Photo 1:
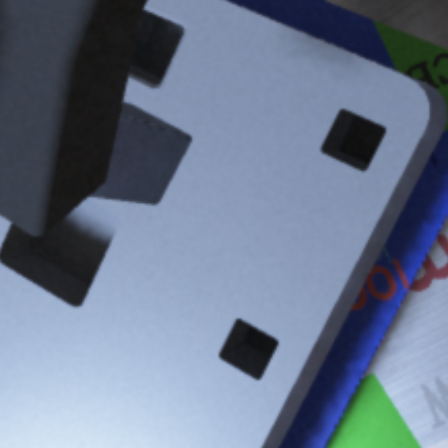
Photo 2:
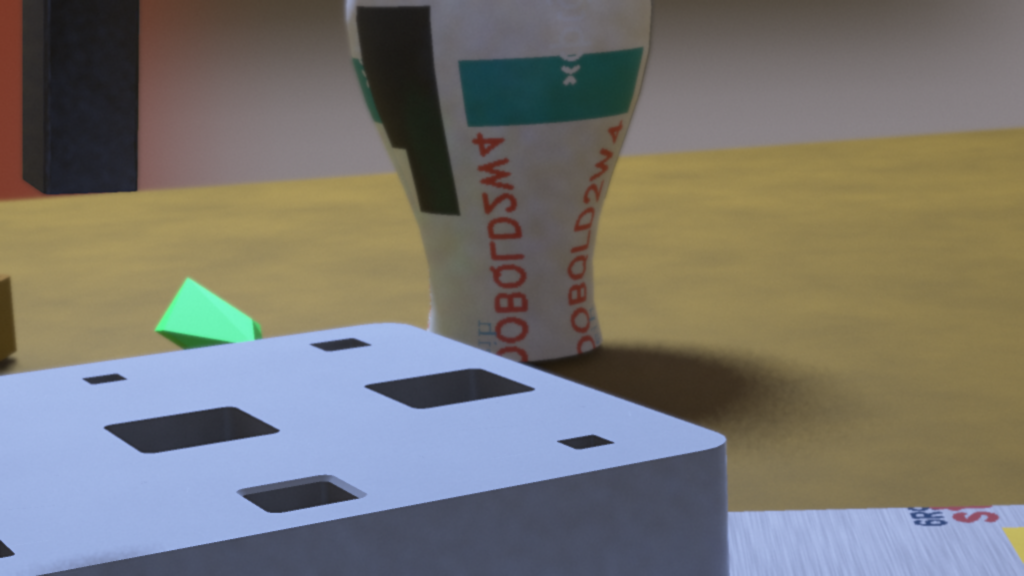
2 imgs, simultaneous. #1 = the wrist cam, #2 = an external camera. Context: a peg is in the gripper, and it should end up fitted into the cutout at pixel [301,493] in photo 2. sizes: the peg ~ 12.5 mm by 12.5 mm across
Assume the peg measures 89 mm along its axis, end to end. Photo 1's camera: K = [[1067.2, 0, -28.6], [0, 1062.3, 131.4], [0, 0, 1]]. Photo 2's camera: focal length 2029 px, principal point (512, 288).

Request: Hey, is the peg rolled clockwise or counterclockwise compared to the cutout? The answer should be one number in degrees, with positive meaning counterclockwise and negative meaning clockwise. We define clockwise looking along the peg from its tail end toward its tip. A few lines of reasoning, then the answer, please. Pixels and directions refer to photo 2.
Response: Across its tip, its midline runs from (32, 186) to (126, 183)
Matched to the cutout, that would run from (32, 186) to (125, 183)
So it's rolled about 1° clockwise
=> -1
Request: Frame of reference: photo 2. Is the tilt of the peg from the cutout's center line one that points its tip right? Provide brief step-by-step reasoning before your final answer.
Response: Tip at (79, 185)
20 mm back along its center line: (80, 33)
If it were straight, that would be at (67, 32)
The difference has a component of 13.3 px right
At about 7.85 px/mm, that's 13.3 / 7.85 = 1.7 mm
Its tail end leans asin(1.7 / 20) = 5° that way, so its tip points left
=> No
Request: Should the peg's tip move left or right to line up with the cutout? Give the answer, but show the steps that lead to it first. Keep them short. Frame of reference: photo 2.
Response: Tip at (79, 185), cutout at (301, 493)
Gap along the axis ≈ 43.3 mm
Pushed straight in, it lands at (105, 501)
Its miss has a component of 196.0 px left
Scale that way ≈ 7.47 px/mm
Offset = 196.0 / 7.47 = 26.2 mm
=> Right
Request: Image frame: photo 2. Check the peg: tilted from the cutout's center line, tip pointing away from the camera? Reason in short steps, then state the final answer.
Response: Tip at (79, 185)
20 mm back along its center line: (80, 33)
If it were straight, that would be at (67, 32)
The difference has a component of 0.6 px towards the camera
At about 0.47 px/mm, that's 0.6 / 0.47 = 1.3 mm
Its tail end leans asin(1.3 / 20) = 4° that way, so its tip points away from the camera
=> Yes
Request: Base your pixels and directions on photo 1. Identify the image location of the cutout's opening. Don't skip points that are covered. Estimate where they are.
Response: (143, 44)
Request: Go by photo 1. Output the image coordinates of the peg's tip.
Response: (142, 154)
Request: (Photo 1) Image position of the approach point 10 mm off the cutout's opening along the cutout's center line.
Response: (125, 40)
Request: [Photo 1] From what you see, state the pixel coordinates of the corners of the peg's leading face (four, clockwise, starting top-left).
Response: (128, 102), (194, 136), (157, 207), (92, 170)
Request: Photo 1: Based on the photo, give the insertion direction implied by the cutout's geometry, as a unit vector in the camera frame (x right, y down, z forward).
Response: [0.49, 0.00, 0.87]
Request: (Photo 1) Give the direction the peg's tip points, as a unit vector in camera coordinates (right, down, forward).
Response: [0.51, 0.11, 0.86]
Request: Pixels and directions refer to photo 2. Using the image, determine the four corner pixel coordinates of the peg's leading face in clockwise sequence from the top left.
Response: (20, 178), (112, 175), (139, 191), (44, 195)
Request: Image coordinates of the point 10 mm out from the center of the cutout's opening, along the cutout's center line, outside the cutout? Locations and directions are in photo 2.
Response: (296, 421)
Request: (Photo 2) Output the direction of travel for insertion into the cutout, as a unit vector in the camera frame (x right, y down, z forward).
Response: [0.04, 0.98, 0.18]
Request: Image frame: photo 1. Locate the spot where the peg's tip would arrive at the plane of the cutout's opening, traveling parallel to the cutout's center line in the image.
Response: (220, 151)
